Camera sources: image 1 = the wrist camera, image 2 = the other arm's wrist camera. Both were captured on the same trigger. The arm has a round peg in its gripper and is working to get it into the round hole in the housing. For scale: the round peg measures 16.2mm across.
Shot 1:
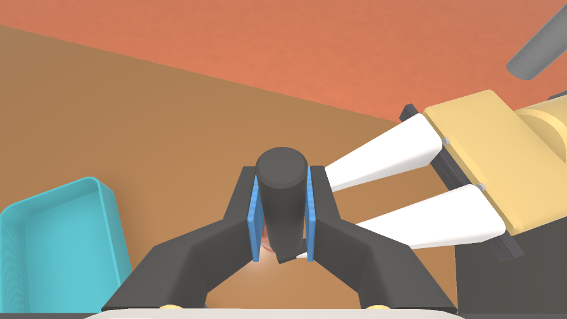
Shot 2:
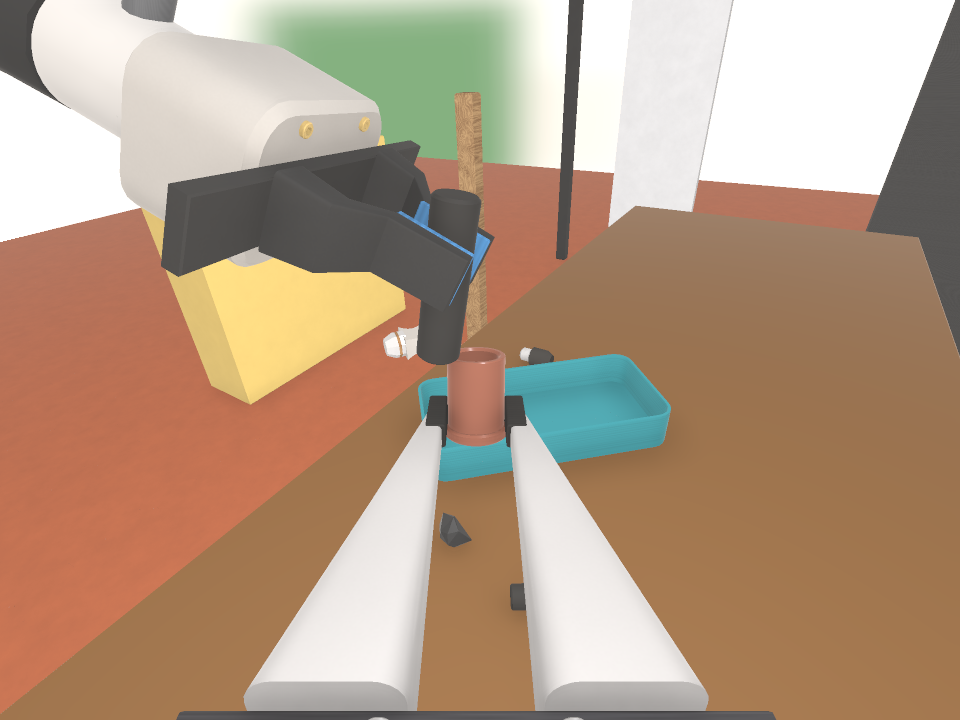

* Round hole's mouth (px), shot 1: (264, 219)
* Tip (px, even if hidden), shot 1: (285, 240)
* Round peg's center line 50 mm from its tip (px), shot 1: (282, 181)
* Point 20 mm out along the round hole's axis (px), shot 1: (251, 208)
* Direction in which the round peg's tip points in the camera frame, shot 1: [0.02, 0.63, 0.78]
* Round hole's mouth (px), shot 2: (476, 354)
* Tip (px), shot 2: (437, 354)
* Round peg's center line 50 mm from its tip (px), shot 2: (453, 222)
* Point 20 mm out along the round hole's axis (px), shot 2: (476, 303)
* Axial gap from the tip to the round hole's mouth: 2 mm
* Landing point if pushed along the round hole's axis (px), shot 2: (437, 360)
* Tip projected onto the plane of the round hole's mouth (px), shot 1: (286, 240)
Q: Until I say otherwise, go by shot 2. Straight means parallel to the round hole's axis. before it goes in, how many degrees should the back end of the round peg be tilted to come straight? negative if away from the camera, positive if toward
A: -14°
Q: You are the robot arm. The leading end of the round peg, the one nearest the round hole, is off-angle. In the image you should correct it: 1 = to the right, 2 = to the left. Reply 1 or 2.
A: 1
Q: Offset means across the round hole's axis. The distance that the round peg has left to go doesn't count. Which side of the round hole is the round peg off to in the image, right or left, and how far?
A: Left, 15 mm
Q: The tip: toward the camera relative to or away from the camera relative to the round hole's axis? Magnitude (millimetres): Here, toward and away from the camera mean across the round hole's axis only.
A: Toward, 7 mm
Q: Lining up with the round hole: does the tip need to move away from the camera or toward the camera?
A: Away
